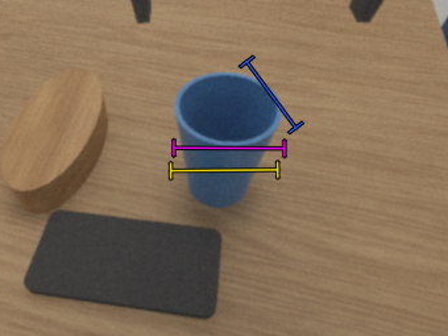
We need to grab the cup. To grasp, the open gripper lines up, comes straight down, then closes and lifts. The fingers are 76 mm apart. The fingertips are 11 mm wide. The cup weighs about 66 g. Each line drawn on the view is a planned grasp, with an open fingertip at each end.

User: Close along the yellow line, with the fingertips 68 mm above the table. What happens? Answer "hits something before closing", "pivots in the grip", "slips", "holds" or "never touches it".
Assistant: slips
